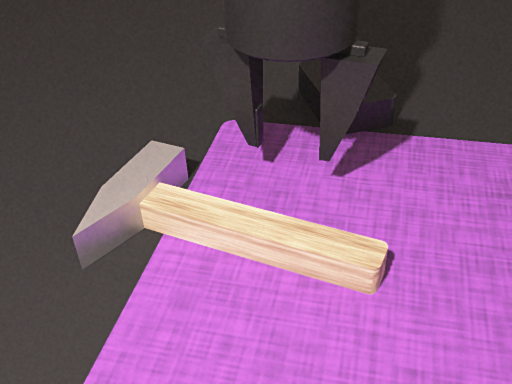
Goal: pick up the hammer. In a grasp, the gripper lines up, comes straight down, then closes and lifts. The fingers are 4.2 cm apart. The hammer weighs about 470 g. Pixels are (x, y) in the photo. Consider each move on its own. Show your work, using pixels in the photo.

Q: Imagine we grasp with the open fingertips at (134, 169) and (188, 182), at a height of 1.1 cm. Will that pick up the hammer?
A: Way in: clear.
The fingers overlap it by 1.5 cm from their tips.
Width at the pads: 2.6 cm
Once gripped, the pads press on it head-on.
Weight: about 470 g
Center of mass: (147, 196), 2.6 cm horizontally from the middle of where it's gripped
The pads can hold that.
Answer: Yes

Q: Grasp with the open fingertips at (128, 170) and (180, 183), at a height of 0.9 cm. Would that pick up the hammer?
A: Way in: clear.
The fingers overlap it by 1.7 cm from their tips.
Width at the pads: 2.6 cm
Once gripped, the pads press on it head-on.
Weight: about 470 g
Center of mass: (147, 196), 2.5 cm horizontally from the middle of where it's gripped
The pads can hold that.
Answer: Yes.

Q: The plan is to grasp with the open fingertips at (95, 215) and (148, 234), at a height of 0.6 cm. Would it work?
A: Way in: clear.
The fingers overlap it by 2.0 cm from their tips.
Width at the pads: 2.4 cm
Once gripped, the pads press on it about 15° from head-on.
Weight: about 470 g
Center of mass: (147, 196), 2.5 cm horizontally from the middle of where it's gripped
The pads can hold that.
Answer: Yes
